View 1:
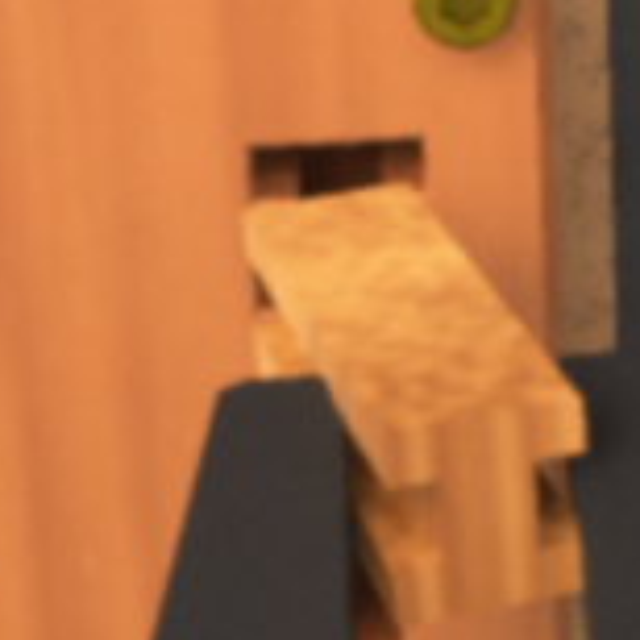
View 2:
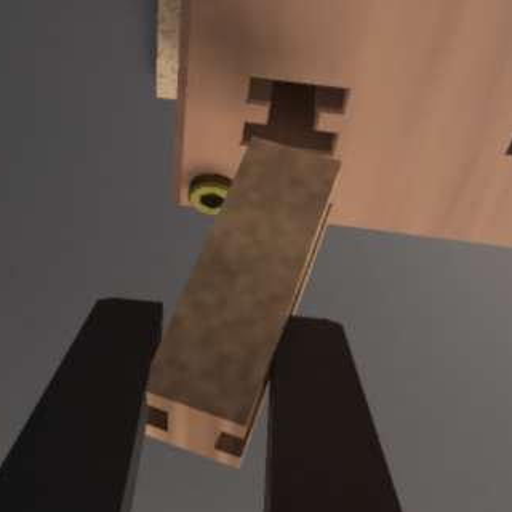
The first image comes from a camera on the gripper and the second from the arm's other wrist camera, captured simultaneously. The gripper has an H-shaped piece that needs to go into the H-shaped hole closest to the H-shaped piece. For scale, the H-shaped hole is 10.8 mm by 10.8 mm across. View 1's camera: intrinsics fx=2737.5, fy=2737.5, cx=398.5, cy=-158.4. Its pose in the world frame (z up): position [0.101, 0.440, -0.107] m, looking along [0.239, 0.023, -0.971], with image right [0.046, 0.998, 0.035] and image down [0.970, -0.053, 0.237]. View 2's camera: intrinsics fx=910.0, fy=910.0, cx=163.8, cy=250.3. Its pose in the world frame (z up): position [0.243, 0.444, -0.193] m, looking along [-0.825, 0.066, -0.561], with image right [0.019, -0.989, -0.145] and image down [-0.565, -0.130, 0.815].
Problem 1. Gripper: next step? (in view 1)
Swing the H-shaped piece's back end 13° left, pivoting on its tip. Move the H-shaped piece 0.7 mm right. Then guide it straight in.
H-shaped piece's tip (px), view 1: [332, 276]
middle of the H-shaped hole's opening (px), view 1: [341, 227]
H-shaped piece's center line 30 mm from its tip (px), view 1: [477, 495]
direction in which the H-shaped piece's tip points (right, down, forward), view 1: [-0.26, -0.21, 0.94]
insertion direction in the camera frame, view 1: [-0.04, -0.24, 0.97]
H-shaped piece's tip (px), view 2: [292, 178]
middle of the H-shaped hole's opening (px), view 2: [291, 118]
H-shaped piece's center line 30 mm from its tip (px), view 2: [199, 411]
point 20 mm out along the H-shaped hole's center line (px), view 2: [279, 259]
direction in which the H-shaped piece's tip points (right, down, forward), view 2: [0.36, -0.77, 0.52]
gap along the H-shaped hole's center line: 8.6 mm
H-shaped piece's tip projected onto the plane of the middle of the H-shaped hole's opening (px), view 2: [297, 121]
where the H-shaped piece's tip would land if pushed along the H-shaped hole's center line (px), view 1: [330, 221]
